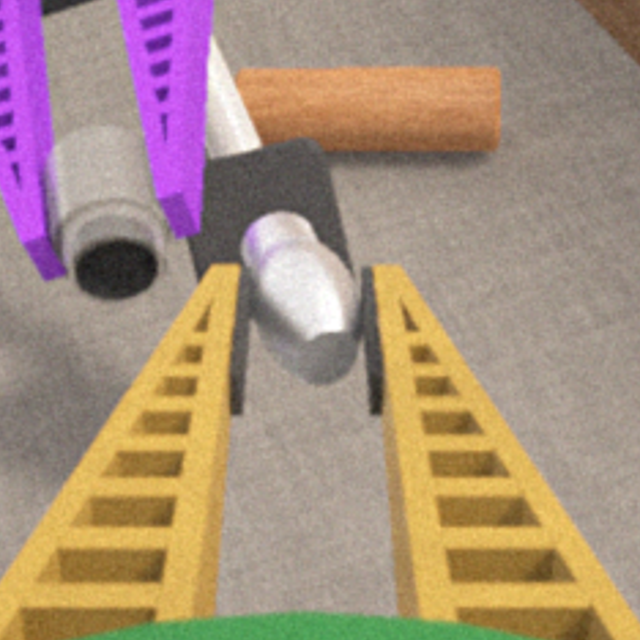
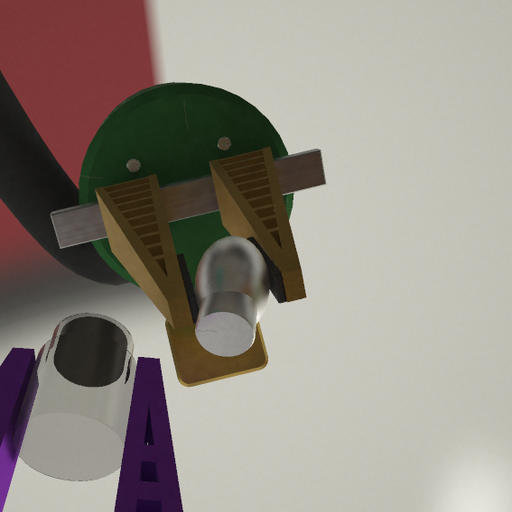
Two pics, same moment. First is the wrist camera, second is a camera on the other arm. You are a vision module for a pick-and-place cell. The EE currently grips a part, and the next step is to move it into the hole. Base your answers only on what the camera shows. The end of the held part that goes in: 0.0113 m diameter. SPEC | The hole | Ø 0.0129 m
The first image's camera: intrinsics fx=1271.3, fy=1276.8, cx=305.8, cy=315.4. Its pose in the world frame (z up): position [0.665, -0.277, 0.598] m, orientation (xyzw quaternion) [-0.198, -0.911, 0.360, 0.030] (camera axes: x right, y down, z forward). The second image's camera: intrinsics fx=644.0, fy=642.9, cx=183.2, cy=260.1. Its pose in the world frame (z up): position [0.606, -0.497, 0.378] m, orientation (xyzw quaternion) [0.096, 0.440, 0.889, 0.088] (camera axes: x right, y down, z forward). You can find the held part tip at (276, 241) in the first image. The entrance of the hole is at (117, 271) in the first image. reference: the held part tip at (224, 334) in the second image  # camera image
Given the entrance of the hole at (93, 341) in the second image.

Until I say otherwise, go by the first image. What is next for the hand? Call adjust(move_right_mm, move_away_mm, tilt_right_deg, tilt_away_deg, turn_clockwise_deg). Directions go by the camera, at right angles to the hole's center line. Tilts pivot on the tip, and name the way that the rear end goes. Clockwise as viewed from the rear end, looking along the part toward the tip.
adjust(-24.7, 0.1, -5, 5, 0)
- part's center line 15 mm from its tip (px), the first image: (303, 303)
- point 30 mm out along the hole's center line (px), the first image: (140, 426)
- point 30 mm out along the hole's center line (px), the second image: (115, 246)
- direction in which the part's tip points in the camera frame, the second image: [-0.15, 0.54, -0.83]
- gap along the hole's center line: 0.8 mm
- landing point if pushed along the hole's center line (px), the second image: (224, 337)
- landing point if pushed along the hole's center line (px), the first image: (275, 237)
